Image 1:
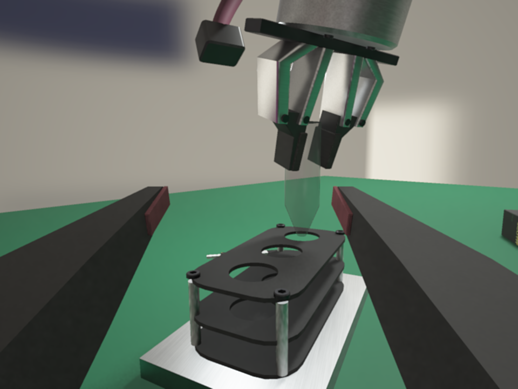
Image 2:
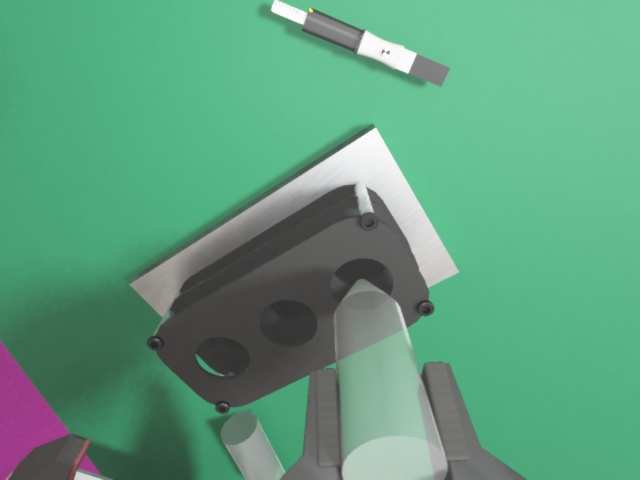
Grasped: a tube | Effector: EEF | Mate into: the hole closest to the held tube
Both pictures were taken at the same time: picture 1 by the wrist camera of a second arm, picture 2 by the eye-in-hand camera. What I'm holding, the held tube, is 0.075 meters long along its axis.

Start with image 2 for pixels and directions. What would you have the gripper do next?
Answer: It's lined up and straight, so guide it straight in.
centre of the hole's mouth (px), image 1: (301, 235)
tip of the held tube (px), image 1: (301, 235)
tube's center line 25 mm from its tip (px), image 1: (302, 199)
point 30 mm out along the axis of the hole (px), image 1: (302, 192)
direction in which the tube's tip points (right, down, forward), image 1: [0.01, 0.99, 0.14]
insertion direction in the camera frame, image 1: [0.01, 0.99, 0.15]
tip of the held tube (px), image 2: (361, 285)
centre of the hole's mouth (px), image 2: (361, 285)
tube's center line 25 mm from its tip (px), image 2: (369, 326)
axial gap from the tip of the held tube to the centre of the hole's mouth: 0.2 mm
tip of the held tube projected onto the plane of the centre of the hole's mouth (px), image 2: (361, 285)
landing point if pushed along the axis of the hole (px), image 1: (301, 235)
